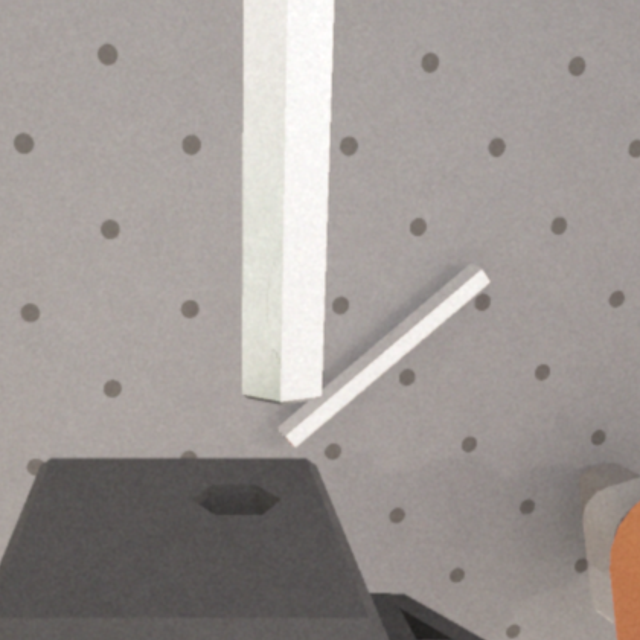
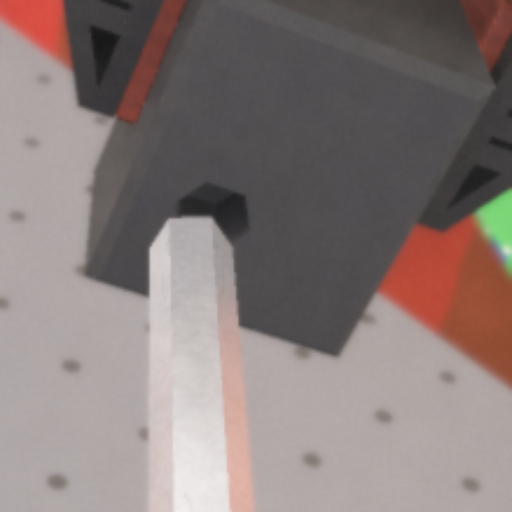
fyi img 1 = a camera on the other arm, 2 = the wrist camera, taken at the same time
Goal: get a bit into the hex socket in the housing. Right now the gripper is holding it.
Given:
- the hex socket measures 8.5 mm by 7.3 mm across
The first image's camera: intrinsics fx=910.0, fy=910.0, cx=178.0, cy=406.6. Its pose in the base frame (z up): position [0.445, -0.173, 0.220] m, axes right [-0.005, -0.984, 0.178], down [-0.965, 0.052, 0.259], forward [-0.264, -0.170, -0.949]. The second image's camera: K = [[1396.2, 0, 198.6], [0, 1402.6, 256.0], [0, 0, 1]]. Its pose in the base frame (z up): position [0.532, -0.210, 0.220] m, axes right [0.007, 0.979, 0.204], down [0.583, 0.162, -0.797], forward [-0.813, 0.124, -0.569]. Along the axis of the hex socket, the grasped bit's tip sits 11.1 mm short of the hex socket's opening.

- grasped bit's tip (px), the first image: (281, 393)
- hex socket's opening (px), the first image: (236, 499)
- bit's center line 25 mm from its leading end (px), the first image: (287, 88)
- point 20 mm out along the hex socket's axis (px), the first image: (240, 286)
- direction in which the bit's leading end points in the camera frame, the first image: [0.02, 0.96, 0.29]
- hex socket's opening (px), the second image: (211, 217)
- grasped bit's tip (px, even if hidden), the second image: (190, 245)
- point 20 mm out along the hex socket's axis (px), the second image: (216, 338)
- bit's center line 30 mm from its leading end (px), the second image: (199, 469)
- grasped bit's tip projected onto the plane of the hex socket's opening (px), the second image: (189, 183)
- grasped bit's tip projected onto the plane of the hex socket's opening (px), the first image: (277, 511)

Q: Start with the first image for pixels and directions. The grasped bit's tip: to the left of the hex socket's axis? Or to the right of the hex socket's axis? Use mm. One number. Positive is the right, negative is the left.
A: 3.8

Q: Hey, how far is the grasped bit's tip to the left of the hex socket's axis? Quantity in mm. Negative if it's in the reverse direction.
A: -3.8

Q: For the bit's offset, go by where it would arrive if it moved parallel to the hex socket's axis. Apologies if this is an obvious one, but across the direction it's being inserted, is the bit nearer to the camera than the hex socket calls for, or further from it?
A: nearer

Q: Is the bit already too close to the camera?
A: Yes

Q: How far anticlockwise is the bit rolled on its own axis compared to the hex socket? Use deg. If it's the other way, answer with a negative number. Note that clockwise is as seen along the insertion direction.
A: 23
